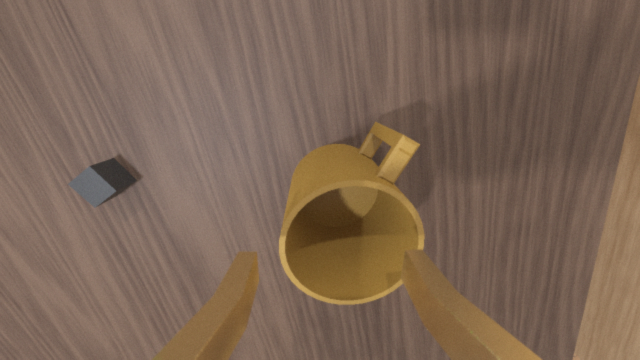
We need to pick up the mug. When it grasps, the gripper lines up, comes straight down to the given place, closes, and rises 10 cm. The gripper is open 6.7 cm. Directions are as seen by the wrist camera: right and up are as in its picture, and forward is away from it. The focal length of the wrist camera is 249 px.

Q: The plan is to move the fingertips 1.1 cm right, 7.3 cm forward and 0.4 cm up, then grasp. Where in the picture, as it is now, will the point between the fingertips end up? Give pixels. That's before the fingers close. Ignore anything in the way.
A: (341, 226)

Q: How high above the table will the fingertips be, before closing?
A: 5.9 cm

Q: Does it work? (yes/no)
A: no
